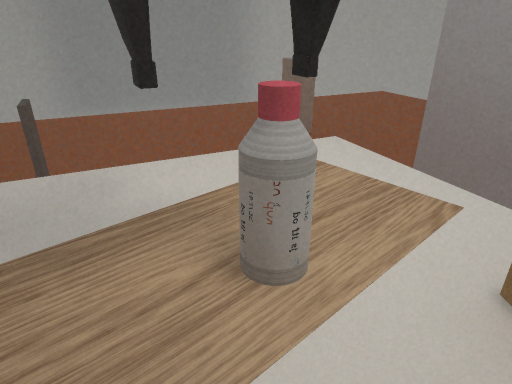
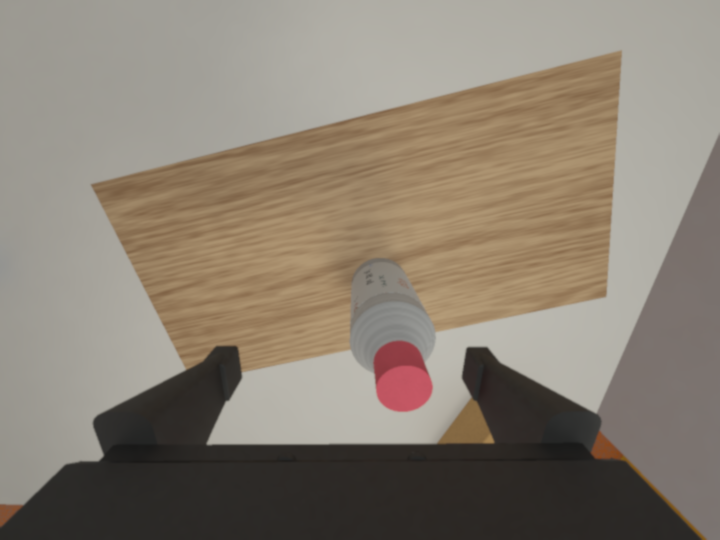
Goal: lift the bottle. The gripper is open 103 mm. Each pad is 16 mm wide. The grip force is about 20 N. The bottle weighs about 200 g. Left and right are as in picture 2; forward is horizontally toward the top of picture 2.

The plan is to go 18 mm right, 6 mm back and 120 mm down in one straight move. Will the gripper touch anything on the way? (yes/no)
yes
